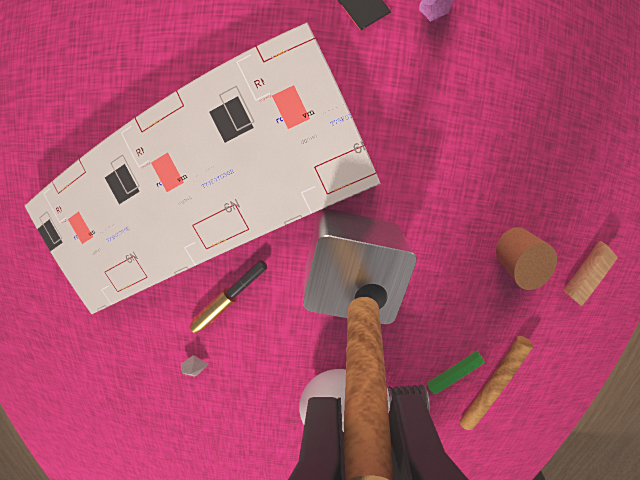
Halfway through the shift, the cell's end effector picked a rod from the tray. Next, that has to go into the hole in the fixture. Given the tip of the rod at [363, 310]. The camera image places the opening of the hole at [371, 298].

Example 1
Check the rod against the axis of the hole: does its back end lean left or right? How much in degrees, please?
5° left
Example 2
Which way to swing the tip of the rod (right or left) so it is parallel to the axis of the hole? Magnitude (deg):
5° left
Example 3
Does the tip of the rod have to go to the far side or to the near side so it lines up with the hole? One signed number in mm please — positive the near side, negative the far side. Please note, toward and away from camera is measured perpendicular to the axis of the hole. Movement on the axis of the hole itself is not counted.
0
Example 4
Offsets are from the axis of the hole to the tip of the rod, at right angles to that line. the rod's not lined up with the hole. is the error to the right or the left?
to the left
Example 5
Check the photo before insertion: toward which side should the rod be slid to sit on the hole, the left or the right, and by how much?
The right, 5 mm
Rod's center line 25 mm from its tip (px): [364, 344]
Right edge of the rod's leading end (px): [378, 307]
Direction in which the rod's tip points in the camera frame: [0.08, -0.38, 0.92]
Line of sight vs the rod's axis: 33°
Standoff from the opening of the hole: 8 mm
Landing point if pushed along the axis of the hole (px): [361, 300]
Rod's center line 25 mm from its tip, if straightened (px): [369, 344]
